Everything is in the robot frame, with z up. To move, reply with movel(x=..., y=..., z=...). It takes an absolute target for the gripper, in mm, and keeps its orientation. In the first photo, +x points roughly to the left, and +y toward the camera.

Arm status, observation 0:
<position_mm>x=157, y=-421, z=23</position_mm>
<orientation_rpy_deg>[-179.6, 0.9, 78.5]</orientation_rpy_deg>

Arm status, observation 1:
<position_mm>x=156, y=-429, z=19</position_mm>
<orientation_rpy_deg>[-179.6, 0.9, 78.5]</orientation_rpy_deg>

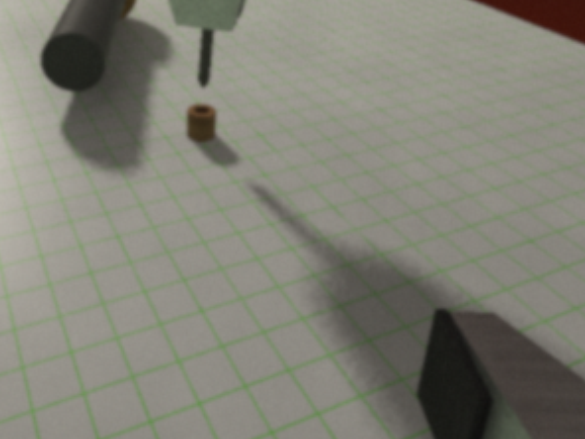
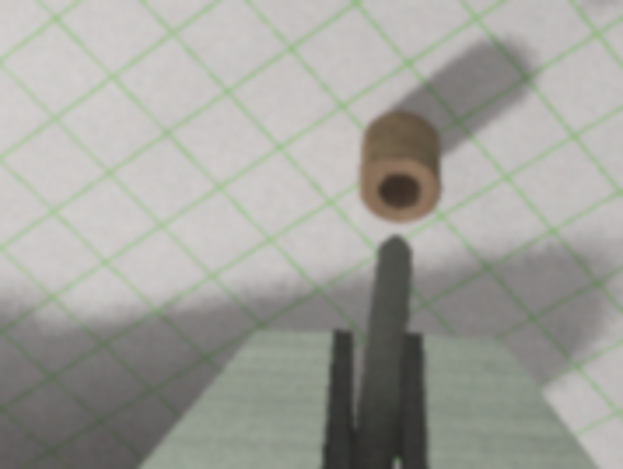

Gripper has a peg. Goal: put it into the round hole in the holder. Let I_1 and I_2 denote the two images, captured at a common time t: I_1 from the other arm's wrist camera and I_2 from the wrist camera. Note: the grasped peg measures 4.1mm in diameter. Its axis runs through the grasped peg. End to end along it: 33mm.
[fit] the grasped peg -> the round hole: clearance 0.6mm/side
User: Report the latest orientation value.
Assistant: [-179.6, 0.9, 78.5]
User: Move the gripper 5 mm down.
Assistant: movel(x=156, y=-429, z=14)
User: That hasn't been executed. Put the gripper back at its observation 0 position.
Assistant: movel(x=157, y=-421, z=23)
